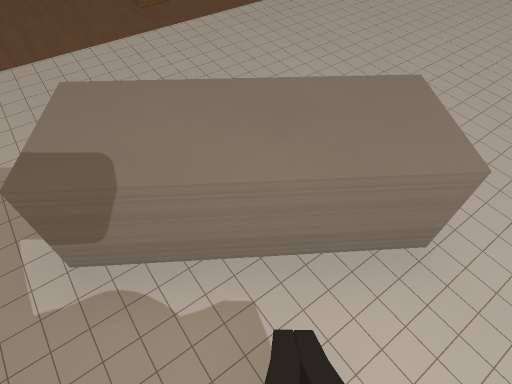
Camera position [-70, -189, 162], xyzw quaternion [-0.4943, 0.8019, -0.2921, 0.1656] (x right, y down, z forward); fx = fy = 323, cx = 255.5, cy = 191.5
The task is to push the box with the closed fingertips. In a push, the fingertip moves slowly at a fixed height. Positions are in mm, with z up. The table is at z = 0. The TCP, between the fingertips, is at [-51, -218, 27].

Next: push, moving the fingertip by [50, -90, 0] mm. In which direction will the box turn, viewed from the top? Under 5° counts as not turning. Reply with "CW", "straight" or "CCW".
CCW

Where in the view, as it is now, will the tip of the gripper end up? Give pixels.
[384, 185]

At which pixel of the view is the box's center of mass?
[250, 168]

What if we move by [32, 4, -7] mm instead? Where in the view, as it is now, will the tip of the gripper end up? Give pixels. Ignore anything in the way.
[247, 292]

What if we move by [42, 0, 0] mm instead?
[244, 263]

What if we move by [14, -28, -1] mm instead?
[330, 290]
